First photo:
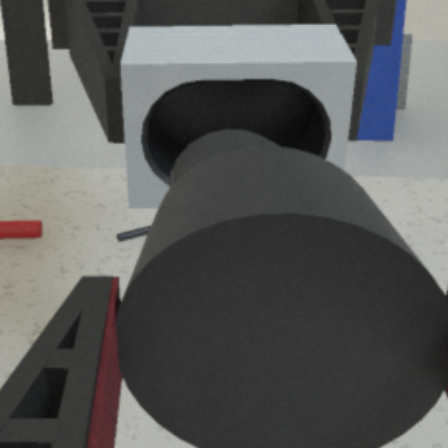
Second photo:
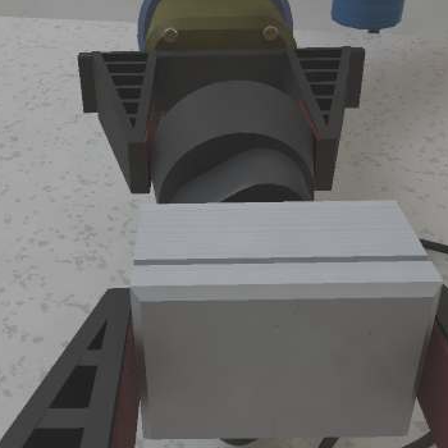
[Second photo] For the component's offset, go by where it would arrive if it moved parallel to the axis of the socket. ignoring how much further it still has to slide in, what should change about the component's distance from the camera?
make it closer

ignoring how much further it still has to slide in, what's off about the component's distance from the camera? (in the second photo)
it's too far

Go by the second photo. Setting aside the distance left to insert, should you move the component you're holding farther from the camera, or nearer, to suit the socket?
Nearer

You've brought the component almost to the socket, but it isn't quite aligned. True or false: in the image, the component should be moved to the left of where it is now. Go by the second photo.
False

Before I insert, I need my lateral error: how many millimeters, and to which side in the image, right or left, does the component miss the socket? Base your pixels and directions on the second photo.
3.6 mm, left
